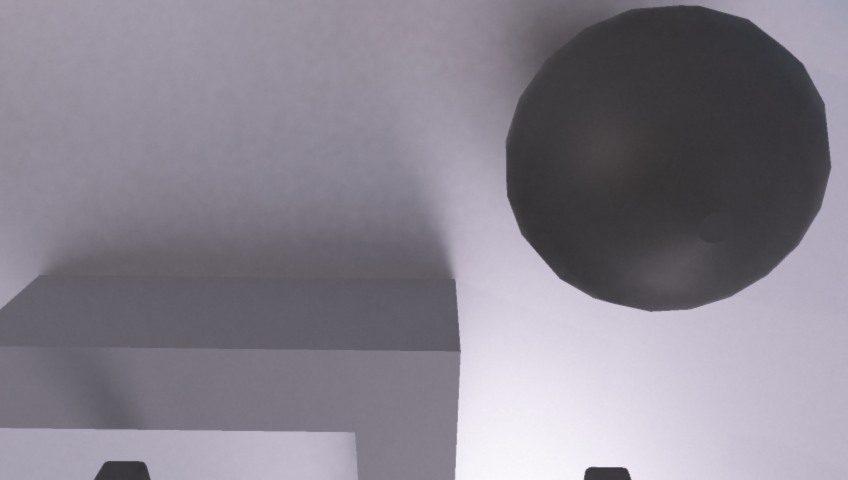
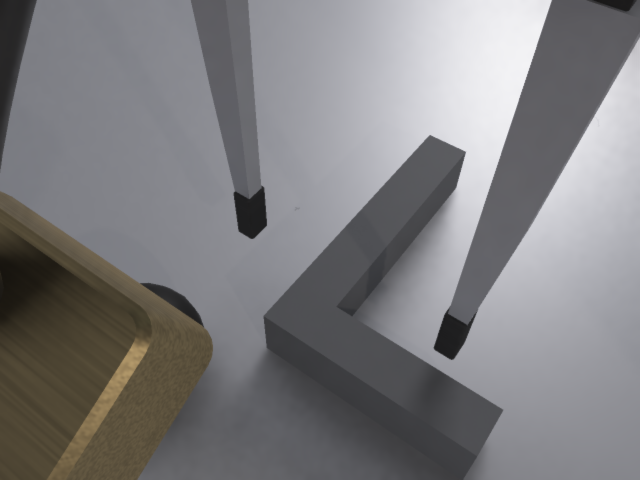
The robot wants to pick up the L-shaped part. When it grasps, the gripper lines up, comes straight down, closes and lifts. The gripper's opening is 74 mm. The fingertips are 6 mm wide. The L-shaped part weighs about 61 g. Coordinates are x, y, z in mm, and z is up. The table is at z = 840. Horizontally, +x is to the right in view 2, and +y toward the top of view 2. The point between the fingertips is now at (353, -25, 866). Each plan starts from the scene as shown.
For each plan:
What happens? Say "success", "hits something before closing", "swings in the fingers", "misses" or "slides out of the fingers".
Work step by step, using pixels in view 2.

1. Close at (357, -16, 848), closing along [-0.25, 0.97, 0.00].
Open fingertips: (326, 216) and (382, 377)
Their height above the table: 8 mm
Way in: a finger hits the L-shaped part at (375, 363).
Answer: hits something before closing

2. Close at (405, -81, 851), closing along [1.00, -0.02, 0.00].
Open fingertips: (392, 457) and (632, 463)
Their height above the table: 11 mm
Way in: clear.
The fingers overlap it by 11 mm from their tips.
They meet a corner or a slope.
That's too steep for friction to hold.
Answer: slides out of the fingers

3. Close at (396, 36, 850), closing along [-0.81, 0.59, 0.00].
Open fingertips: (365, 151) and (518, 226)
Their height above the table: 10 mm
Way in: clear.
The fingers overlap it by 13 mm from their tips.
Width at the pads: 17 mm
Once gripped, the pads press on it head-on.
Weight: about 61 g
Center of mass: (381, 289), 62 mm horizontally from the middle of where it's gripped
The pads can hold that.
Answer: success

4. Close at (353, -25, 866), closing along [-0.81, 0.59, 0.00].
Open fingertips: (260, 232) and (439, 339)
Their height above the table: 26 mm
Way in: clear.
Between the pads: nothing. They close 4 mm short of it.
Answer: misses
